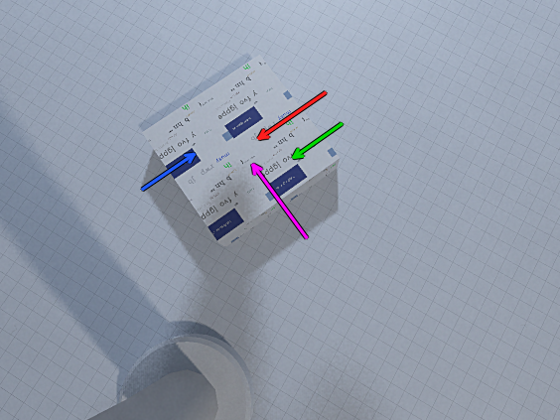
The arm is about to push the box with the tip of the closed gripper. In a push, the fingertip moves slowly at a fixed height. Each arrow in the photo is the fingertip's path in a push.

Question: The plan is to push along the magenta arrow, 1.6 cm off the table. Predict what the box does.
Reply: It slides along with almost no turn.
